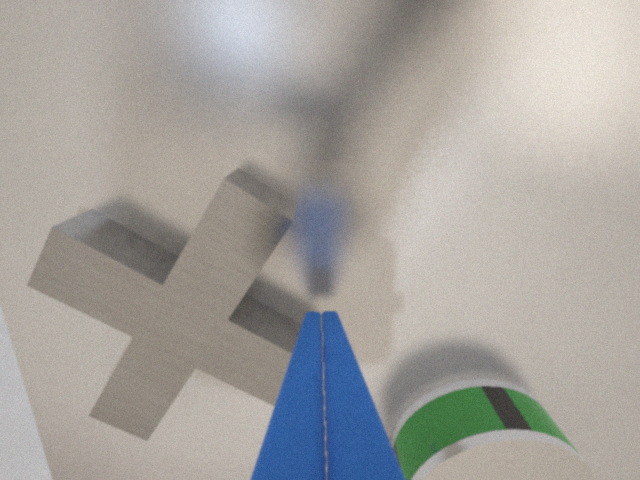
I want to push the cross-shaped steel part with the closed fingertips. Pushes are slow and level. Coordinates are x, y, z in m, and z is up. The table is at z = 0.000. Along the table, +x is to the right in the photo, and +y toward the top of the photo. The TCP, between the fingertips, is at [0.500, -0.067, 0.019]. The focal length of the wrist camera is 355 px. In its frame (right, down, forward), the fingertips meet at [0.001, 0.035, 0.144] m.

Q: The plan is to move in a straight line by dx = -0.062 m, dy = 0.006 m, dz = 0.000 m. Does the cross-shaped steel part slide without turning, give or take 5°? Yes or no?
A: Yes
